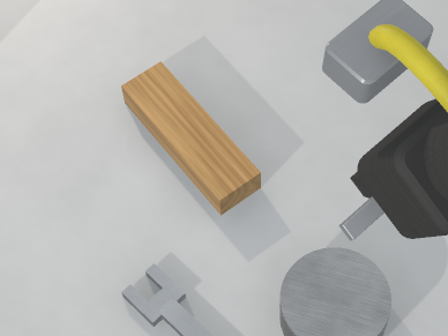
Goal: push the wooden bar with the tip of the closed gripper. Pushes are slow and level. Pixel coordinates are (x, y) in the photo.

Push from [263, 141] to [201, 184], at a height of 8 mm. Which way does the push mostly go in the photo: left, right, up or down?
left

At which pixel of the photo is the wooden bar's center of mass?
[190, 136]

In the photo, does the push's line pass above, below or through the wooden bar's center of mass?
Below it

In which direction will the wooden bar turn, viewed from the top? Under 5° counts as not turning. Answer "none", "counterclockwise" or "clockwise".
clockwise
